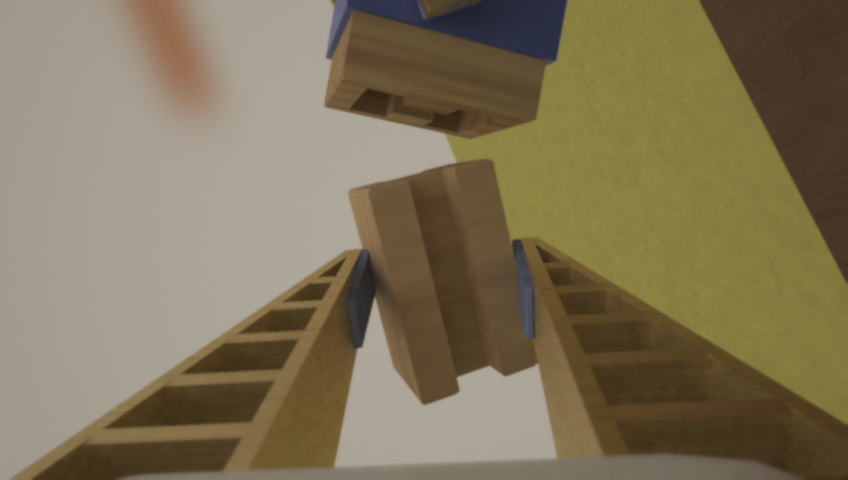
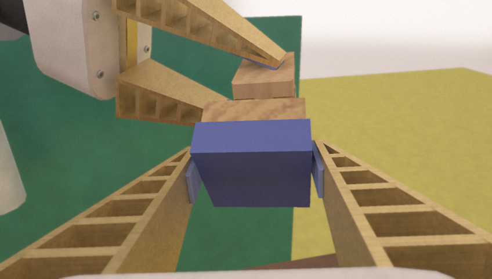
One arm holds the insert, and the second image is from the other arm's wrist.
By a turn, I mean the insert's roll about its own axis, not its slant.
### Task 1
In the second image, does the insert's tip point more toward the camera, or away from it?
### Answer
toward
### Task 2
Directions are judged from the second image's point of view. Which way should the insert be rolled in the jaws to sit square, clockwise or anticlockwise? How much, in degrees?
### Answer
20° clockwise
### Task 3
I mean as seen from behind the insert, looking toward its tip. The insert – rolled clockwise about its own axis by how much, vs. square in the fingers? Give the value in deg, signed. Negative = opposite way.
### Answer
20
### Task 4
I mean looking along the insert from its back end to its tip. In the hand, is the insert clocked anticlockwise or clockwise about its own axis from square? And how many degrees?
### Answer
20° clockwise
